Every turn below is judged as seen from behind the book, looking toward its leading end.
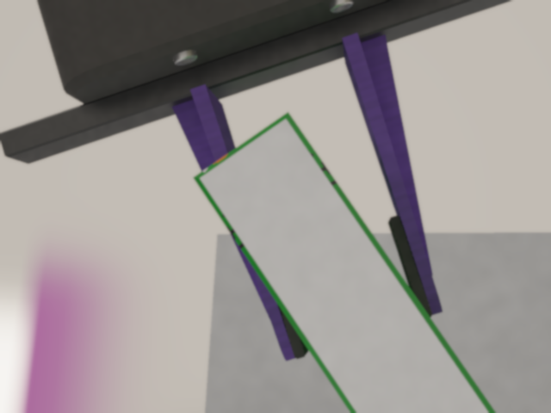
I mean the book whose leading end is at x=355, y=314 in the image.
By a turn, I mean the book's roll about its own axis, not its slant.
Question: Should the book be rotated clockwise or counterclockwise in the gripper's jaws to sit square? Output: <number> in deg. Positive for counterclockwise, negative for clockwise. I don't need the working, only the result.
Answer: 16
